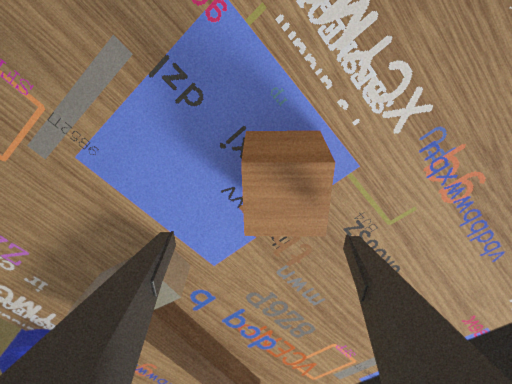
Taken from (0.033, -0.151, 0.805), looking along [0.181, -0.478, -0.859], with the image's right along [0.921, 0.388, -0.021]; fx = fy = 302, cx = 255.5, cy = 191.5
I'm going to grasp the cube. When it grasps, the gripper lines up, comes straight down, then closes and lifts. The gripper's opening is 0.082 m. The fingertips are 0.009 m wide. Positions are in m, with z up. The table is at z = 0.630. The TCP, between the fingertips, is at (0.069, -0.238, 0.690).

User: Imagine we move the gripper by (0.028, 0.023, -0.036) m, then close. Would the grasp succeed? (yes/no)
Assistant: no
